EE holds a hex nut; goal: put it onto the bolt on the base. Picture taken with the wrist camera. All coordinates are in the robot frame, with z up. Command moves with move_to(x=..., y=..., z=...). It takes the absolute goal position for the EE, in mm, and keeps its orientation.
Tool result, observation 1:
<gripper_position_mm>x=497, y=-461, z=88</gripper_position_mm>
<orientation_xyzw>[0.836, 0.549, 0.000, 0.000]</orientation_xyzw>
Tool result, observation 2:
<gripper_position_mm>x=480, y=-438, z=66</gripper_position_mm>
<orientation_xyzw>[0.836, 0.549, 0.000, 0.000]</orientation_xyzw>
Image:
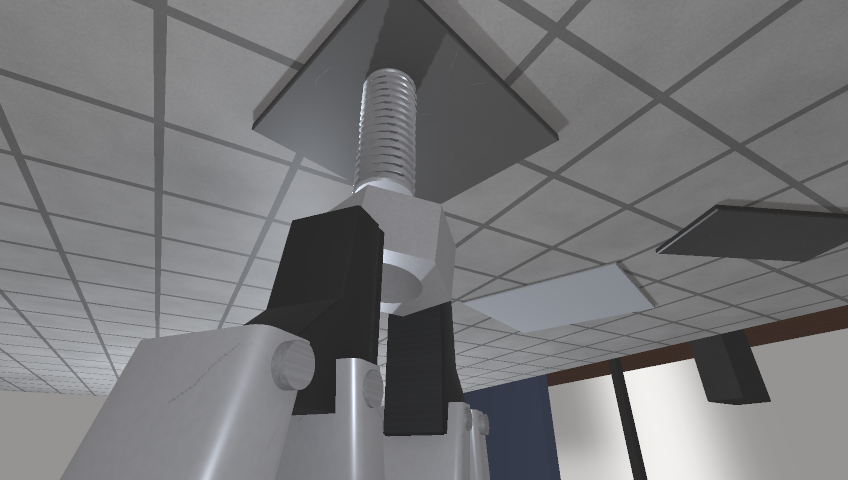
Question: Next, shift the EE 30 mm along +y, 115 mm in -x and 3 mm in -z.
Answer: move_to(x=365, y=-408, z=63)
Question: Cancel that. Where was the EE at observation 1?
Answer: x=497, y=-461, z=88
